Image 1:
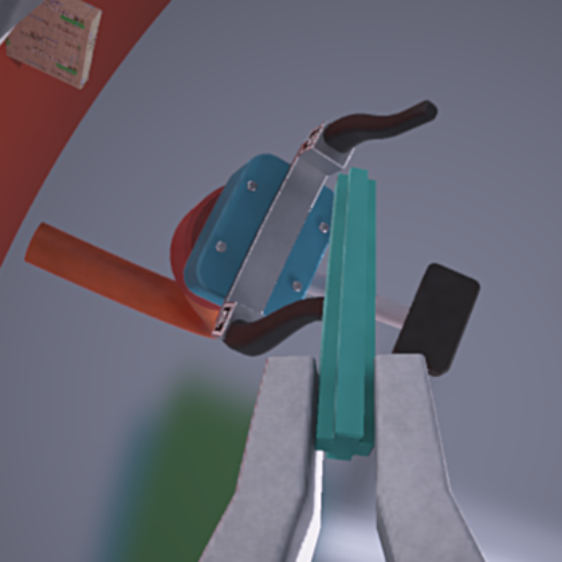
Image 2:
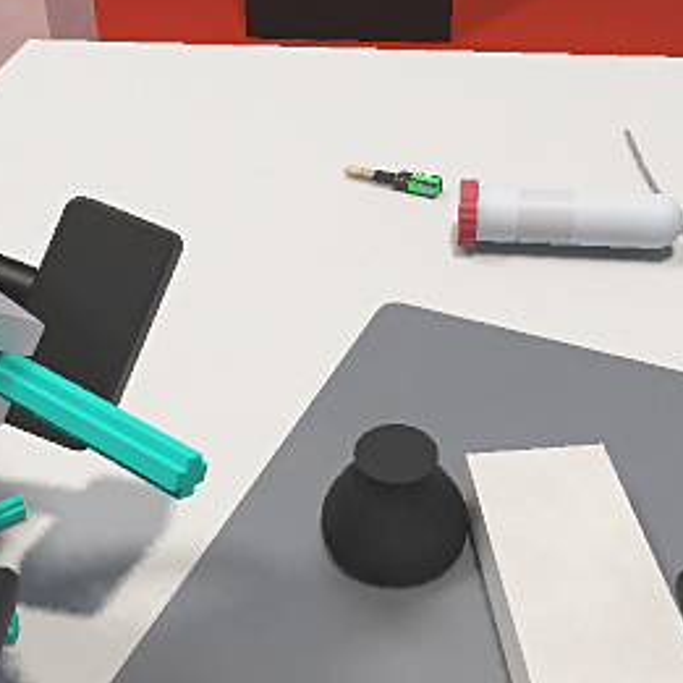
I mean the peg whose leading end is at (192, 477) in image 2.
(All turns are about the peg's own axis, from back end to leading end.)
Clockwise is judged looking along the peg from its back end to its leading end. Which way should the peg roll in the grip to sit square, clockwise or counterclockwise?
counterclockwise

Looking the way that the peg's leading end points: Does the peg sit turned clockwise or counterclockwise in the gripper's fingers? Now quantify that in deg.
15° clockwise
